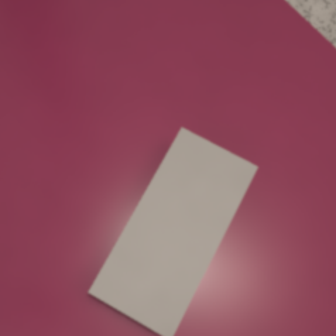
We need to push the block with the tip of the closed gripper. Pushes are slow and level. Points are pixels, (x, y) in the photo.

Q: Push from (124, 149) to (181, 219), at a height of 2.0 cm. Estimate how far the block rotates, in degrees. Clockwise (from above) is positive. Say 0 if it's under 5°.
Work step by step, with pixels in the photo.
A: In the photo, it goes mostly down.
The center of mass is at (173, 230).
The push's line passes right of the center of mass.
Pushing down, right of the center of mass, turns it clockwise.
Answer: 12
